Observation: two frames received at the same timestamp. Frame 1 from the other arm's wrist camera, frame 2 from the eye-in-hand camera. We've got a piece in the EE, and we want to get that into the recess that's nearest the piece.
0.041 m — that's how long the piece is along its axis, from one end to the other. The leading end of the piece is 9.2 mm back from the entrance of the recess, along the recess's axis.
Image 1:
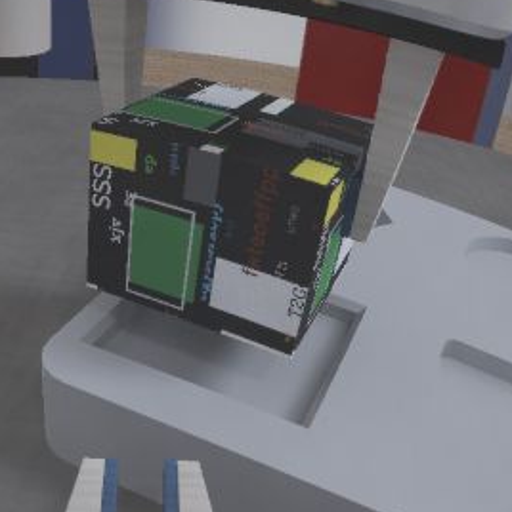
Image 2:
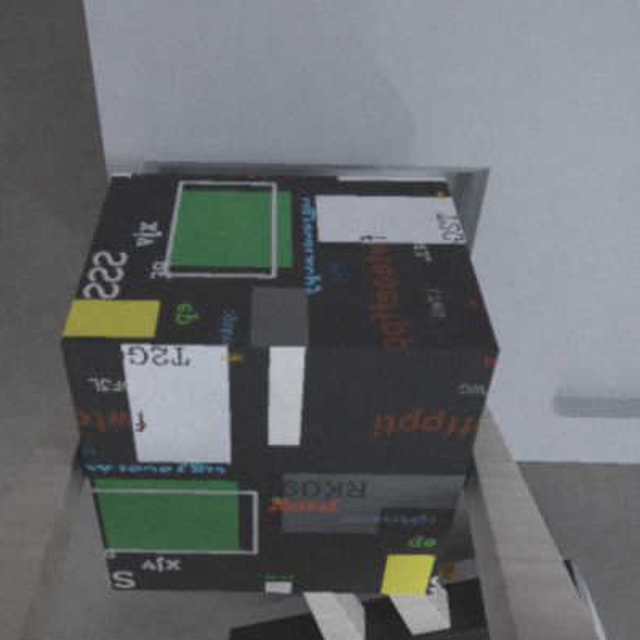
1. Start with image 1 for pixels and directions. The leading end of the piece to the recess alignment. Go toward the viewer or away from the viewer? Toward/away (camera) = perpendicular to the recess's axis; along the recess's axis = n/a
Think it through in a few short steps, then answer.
Image 1: leading end at (226, 272), recess at (236, 320)
Image 2: leading end at (275, 307), recess at (308, 302)
Let g be the gap along the axis, d the offset away from image 1's camera, and s the offset to the right in image 1
s ≈ -4.3 mm
In image 1 it looks 11.7 mm out along the axis: 0.83 g + 0.56 d + 0.01 s = 11.7
In image 2 it looks 0.6 mm out along the axis: 0.61 g - 0.77 d - 0.18 s = 0.6
Solving: g = 9.1 mm, d = 7.5 mm
=> Toward
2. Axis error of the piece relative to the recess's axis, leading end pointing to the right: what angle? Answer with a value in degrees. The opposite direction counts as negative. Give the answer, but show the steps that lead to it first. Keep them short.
Leading end at (226, 272)
30 mm back along its center line: (244, 165)
If it were straight, that would be at (242, 165)
The difference has a component of 1.5 px to the right
At about 4.33 px/mm, that's 1.5 / 4.33 = 0.3 mm
Its rear end leans asin(0.3 / 30) = 1° that way, so its leading end points to the left
=> -1
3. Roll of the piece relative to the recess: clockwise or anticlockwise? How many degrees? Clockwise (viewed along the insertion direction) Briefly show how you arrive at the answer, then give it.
Across its leading end, its midline runs from (137, 243) to (321, 306)
Matched to the recess, that would run from (137, 243) to (321, 306)
So it's rolled about 0°
=> 0°
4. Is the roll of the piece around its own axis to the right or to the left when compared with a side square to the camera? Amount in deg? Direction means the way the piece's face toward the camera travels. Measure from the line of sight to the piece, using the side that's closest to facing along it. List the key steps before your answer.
Across its leading end, its midline runs from (137, 243) to (321, 306)
Square to the camera, that would run from (127, 256) to (325, 291)
So it's rolled about 18° to the left
=> 18° left
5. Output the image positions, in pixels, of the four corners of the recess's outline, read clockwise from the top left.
(90, 339), (185, 248), (359, 307), (302, 420)
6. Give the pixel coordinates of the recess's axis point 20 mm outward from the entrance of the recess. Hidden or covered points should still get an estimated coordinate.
(247, 252)
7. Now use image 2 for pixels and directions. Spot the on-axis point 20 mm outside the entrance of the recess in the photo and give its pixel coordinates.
(311, 373)
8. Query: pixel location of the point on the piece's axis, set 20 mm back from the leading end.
(275, 384)
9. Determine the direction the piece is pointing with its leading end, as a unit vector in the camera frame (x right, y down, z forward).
[0.01, -0.68, 0.74]
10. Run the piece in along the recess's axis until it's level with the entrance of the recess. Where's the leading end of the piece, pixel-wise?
(276, 277)
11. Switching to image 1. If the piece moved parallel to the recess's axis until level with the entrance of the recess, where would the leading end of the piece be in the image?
(222, 302)
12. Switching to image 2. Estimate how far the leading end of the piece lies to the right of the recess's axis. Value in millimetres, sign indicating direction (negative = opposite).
-6.0
